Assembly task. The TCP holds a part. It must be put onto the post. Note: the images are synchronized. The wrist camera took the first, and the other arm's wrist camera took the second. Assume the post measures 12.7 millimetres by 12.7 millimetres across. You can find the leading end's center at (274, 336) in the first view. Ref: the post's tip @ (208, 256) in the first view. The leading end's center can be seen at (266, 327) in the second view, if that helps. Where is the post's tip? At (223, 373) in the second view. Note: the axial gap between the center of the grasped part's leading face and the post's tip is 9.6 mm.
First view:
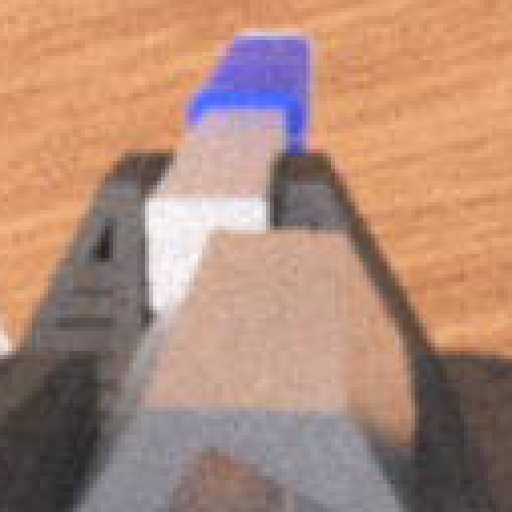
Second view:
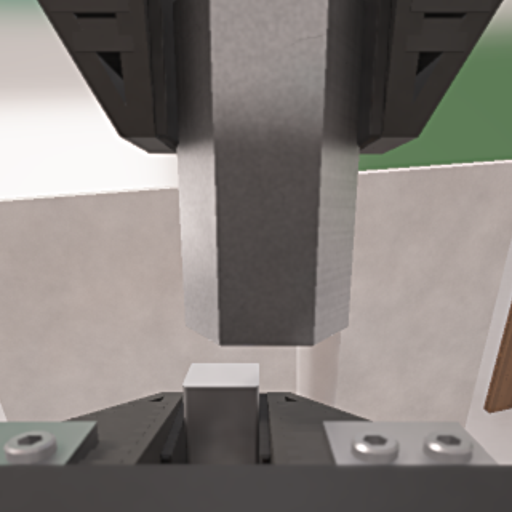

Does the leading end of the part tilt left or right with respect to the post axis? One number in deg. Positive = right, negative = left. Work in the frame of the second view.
0.0
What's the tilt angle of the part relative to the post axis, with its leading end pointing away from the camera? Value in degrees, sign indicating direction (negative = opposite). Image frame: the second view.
0.0
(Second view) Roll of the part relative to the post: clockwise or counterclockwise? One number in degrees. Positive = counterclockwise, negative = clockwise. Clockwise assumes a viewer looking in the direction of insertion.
-31.3
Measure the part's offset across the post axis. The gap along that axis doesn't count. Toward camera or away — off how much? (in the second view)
6 mm toward the camera.
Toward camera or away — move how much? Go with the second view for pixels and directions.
6 mm away from the camera.
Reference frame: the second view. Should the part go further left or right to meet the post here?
left
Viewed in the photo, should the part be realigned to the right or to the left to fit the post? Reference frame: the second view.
Left
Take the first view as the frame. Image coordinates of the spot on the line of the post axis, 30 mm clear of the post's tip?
(171, 360)
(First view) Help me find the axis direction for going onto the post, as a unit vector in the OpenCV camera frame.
[0.03, -0.31, 0.95]
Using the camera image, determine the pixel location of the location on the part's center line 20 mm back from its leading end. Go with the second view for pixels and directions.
(267, 193)
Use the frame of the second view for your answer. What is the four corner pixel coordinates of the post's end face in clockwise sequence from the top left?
(191, 362), (258, 362), (259, 386), (181, 386)
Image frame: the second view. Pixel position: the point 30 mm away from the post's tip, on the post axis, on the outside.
(218, 192)
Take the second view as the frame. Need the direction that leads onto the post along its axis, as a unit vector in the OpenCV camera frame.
[0.00, 0.95, 0.31]
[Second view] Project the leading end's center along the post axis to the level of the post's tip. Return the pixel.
(266, 384)
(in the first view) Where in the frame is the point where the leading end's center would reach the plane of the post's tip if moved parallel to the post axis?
(278, 305)
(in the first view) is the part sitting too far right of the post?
yes
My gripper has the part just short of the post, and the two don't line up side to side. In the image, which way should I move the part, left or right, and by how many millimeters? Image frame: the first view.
Left, 9 mm
